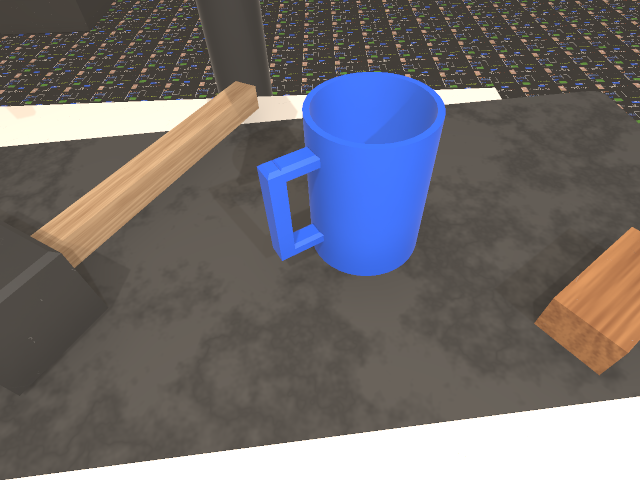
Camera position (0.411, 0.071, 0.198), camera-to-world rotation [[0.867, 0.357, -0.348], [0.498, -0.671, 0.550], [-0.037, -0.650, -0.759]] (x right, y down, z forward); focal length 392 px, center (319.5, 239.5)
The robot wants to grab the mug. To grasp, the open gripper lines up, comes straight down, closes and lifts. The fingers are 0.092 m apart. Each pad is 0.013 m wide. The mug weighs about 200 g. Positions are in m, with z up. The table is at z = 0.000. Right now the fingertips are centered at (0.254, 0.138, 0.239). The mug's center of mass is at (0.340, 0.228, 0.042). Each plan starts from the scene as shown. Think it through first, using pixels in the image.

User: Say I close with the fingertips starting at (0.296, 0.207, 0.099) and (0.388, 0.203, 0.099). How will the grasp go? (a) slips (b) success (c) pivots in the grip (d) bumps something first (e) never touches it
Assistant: Open fingertips: (261, 101) and (442, 160)
Their height above the table: 0.099 m
Way in: clear.
Between the pads: nothing. They close 0.004 m short of it.
Answer: e

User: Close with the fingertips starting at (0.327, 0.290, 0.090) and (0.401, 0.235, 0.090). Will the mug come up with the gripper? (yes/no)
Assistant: Open fingertips: (387, 60) and (491, 144)
Their height above the table: 0.090 m
Way in: clear.
The fingers overlap it by 0.005 m from their tips.
They meet a corner or a slope.
That's too steep for friction to hold.
Answer: no

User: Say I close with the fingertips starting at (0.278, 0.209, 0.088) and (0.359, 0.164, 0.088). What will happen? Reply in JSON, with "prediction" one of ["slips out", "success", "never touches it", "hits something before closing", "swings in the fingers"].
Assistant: Open fingertips: (238, 110) and (331, 216)
Their height above the table: 0.088 m
Way in: clear.
Between the pads: nothing. They close 0.005 m short of it.
Answer: {"prediction": "never touches it"}

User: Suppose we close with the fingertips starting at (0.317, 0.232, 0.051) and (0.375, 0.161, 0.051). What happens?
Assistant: Open fingertips: (326, 162) and (362, 290)
Their height above the table: 0.051 m
Way in: a finger hits the mug at (311, 94).
Answer: A finger hits the mug on the way in.

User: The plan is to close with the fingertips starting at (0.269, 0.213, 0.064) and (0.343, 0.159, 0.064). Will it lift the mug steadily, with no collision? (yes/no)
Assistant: Open fingertips: (239, 139) and (296, 249)
Their height above the table: 0.064 m
Way in: clear.
The fingers overlap it by 0.019 m from their tips.
Width at the pads: 0.011 m
Once gripped, the pads press on it head-on.
Weight: about 200 g
Center of mass: (357, 191), 0.053 m horizontally from the middle of where it's gripped
The pads can hold that.
Answer: yes

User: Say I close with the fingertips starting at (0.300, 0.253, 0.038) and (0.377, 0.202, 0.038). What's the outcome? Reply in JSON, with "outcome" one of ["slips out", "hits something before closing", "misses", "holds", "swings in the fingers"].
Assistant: Open fingertips: (320, 153) and (397, 247)
Their height above the table: 0.038 m
Way in: clear.
The fingers overlap it by 0.057 m from their tips.
Width at the pads: 0.068 m
Once gripped, the pads press on it head-on.
Weight: about 200 g
Center of mass: (357, 191), 0.002 m horizontally from the middle of where it's gripped
The pads can hold that.
Answer: {"outcome": "holds"}
